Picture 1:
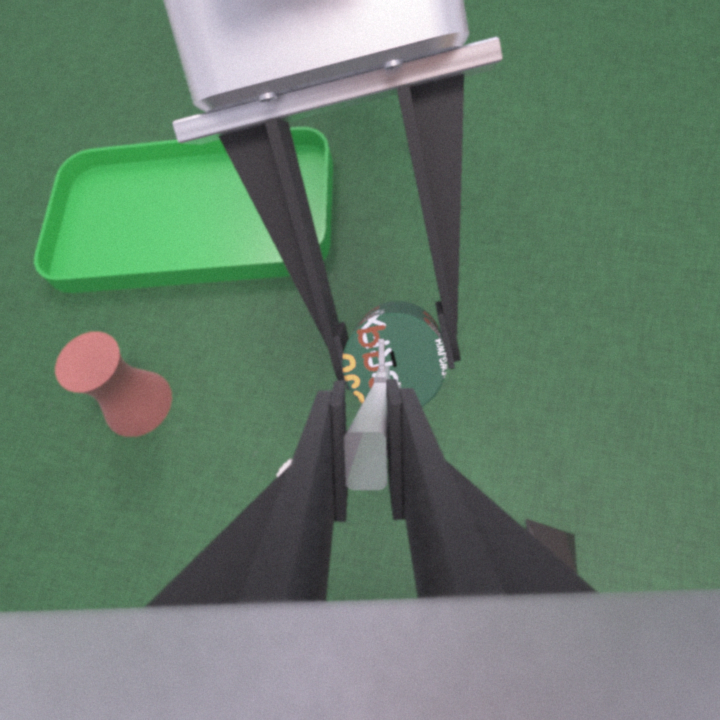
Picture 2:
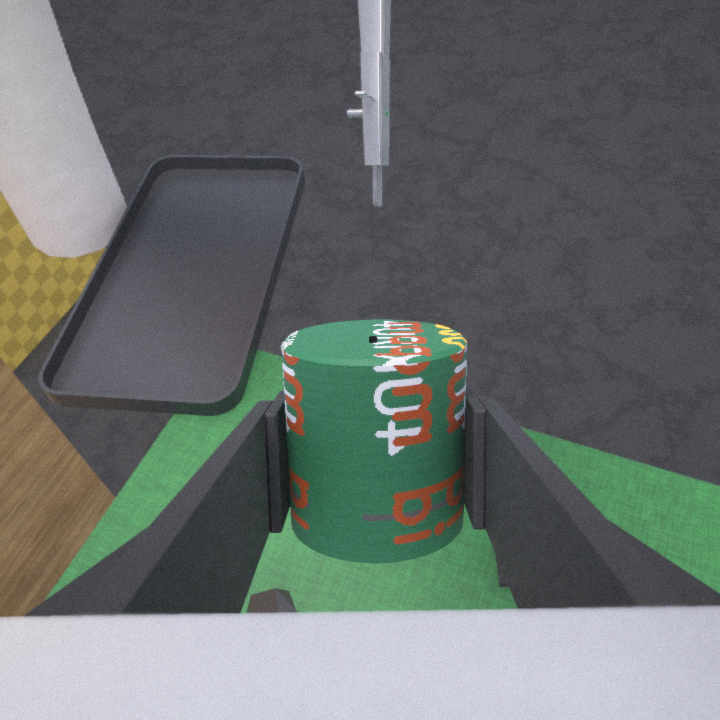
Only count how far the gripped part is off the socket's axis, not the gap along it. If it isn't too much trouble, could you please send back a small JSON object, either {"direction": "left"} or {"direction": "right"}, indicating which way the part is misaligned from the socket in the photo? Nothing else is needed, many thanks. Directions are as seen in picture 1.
{"direction": "left"}
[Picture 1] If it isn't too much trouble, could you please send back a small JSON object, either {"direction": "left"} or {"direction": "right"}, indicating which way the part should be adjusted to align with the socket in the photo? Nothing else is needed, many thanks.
{"direction": "right"}
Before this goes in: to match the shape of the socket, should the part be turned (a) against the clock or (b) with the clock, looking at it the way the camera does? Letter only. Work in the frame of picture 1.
a
